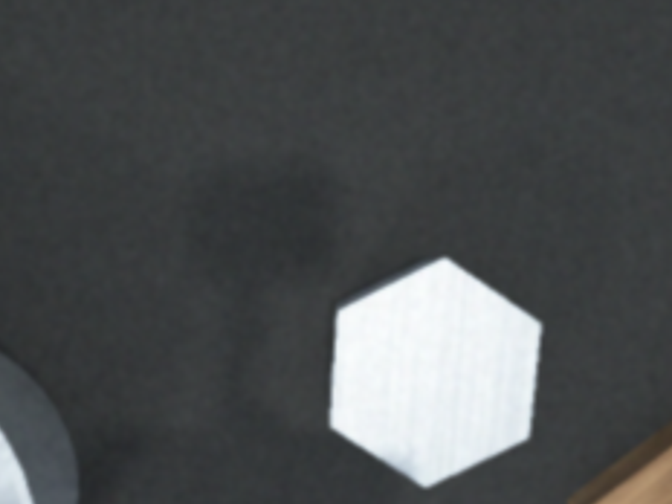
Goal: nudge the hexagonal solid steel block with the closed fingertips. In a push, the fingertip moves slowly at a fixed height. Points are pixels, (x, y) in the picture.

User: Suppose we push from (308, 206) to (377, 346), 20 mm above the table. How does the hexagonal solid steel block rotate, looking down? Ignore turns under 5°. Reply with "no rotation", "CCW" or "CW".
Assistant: CCW
